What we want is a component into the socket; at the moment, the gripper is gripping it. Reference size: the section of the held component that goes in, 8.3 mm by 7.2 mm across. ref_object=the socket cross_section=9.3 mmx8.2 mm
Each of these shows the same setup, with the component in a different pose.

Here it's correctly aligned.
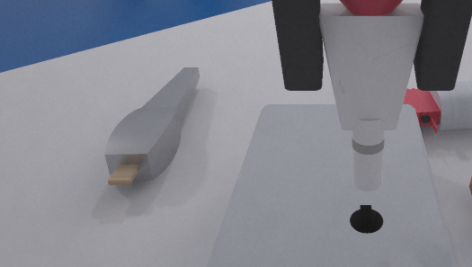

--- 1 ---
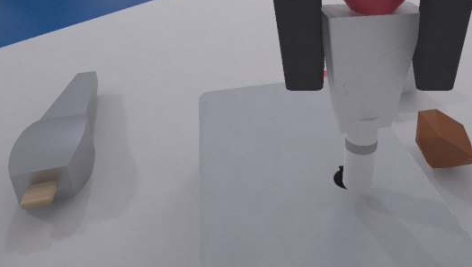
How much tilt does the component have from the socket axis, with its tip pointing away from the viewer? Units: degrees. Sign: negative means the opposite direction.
-1
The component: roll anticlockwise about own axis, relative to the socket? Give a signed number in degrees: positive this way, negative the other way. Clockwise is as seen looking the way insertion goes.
2
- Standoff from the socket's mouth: 3.5 mm

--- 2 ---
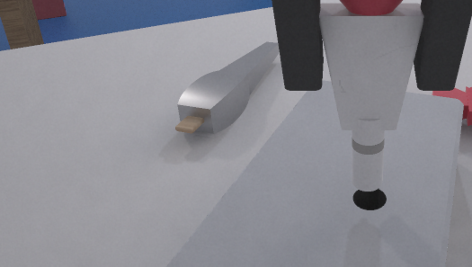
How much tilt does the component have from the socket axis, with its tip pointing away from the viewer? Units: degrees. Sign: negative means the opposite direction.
0
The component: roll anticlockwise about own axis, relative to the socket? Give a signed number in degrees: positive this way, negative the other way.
17
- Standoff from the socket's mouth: 6.6 mm

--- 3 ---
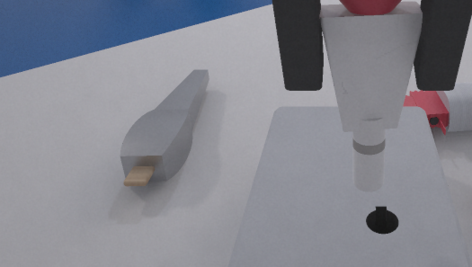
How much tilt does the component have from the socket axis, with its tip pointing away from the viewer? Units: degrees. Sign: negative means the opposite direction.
0
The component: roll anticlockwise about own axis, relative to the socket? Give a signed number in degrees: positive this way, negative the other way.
7
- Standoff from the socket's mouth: 13.9 mm

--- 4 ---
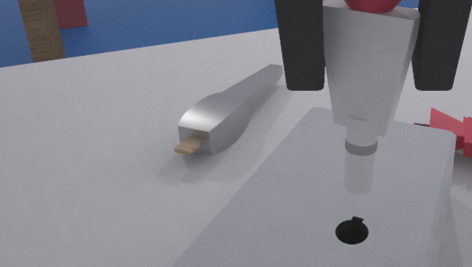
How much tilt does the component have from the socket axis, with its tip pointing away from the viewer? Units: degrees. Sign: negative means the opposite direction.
-1
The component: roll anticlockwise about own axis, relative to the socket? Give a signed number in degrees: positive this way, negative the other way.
-5
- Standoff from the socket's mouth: 15.3 mm
